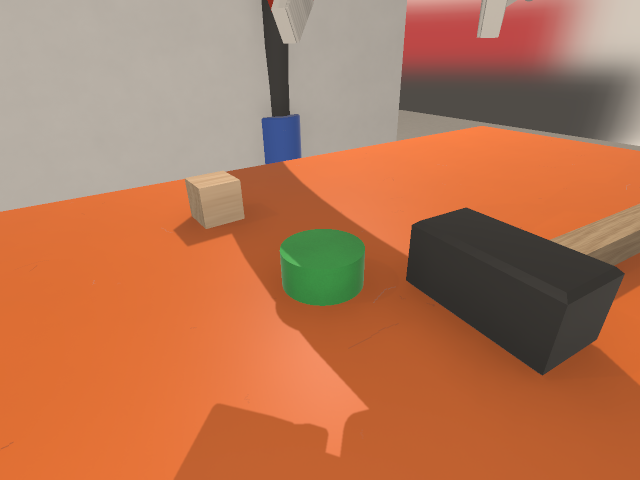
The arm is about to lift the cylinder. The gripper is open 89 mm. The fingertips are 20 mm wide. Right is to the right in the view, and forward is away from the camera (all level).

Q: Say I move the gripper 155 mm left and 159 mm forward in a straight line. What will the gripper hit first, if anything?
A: Nothing
